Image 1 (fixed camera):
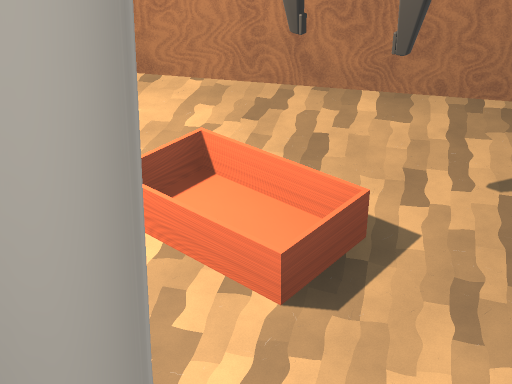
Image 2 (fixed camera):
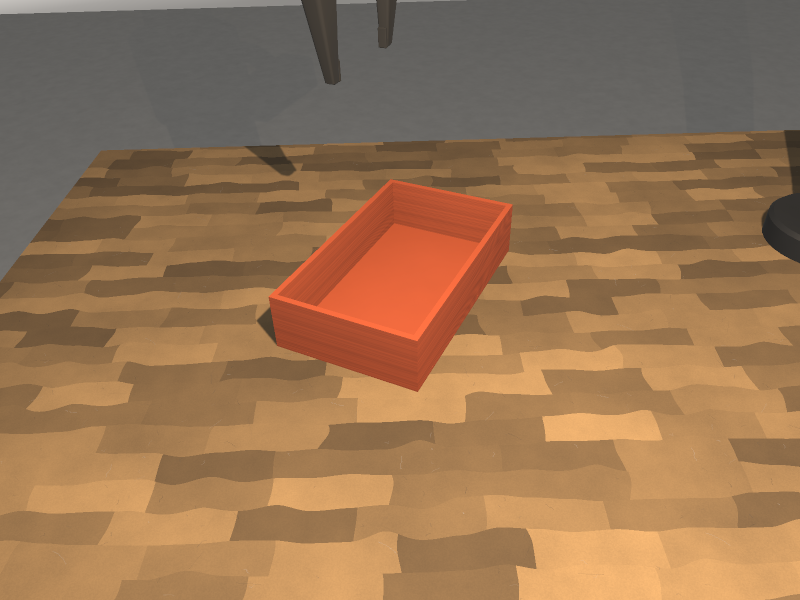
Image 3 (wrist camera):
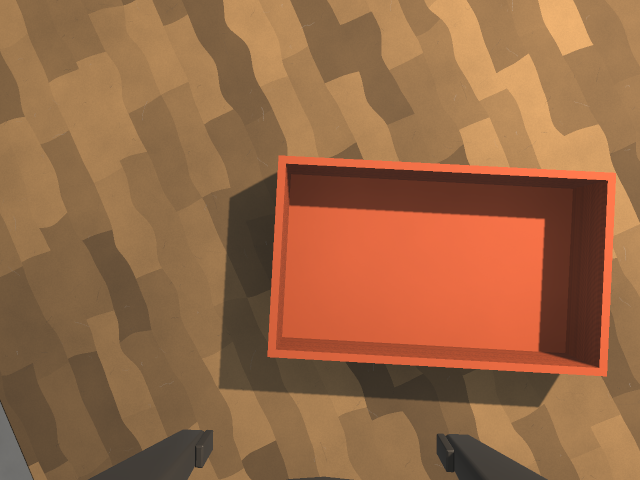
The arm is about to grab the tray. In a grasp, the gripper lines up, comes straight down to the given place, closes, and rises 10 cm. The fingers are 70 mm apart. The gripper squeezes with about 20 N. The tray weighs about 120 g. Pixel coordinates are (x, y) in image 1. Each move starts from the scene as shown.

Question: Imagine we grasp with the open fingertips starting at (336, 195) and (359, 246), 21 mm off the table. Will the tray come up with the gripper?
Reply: No.

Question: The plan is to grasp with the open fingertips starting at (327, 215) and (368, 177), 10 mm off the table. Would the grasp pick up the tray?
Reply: Yes.

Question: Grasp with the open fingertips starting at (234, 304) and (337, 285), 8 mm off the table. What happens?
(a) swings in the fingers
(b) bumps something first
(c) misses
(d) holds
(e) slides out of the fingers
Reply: e

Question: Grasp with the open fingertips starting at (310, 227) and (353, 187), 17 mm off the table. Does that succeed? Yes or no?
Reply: Yes

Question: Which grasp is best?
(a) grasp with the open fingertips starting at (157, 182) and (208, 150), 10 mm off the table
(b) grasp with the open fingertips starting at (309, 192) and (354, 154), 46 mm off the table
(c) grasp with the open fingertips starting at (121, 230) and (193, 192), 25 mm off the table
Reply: (c)

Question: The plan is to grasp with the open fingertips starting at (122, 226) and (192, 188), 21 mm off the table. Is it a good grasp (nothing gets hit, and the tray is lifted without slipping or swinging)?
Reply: Yes

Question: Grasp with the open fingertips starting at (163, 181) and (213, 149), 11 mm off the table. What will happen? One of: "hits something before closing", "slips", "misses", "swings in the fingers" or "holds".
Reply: hits something before closing
